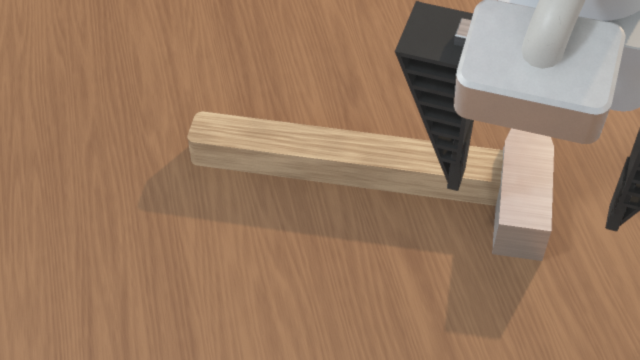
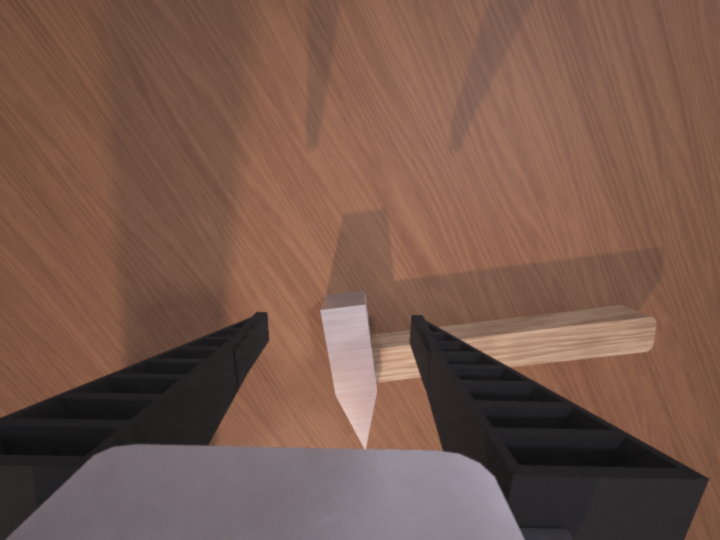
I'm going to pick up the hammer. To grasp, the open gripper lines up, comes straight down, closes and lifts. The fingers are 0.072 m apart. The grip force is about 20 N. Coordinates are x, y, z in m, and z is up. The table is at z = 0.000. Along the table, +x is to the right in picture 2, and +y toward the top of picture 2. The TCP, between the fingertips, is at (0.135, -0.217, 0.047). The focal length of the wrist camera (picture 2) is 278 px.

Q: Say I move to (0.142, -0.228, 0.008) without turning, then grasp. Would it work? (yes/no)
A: yes

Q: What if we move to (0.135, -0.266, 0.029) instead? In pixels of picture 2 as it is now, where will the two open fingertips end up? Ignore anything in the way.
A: (284, 386) and (401, 388)

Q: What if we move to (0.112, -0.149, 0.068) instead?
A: (175, 183) and (366, 187)
